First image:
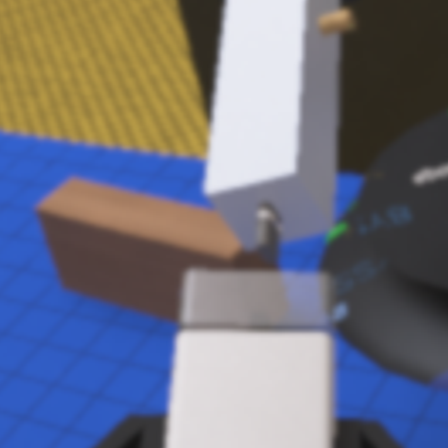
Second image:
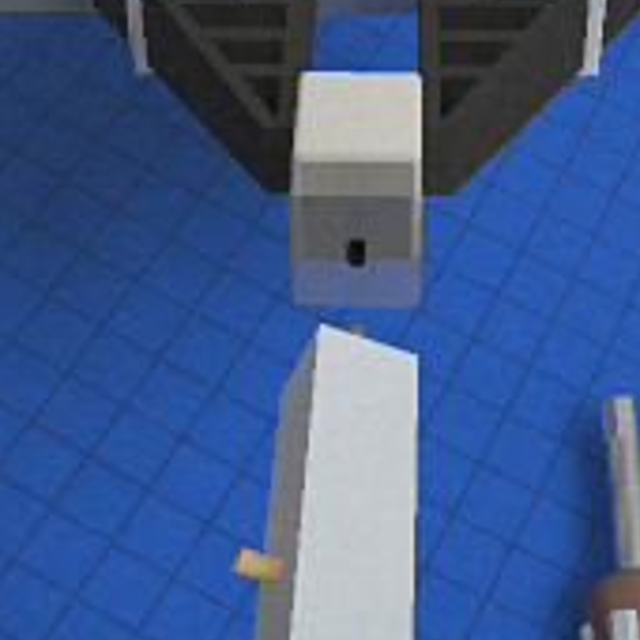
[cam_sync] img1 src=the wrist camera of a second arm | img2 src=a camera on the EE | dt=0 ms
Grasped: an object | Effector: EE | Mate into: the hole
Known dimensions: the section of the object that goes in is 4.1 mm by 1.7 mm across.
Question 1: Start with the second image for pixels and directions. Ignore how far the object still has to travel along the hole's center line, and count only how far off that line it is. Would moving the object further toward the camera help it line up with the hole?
Yes
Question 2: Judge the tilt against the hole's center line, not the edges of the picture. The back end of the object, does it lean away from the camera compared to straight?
No
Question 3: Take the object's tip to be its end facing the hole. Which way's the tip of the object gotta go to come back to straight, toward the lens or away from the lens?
Toward
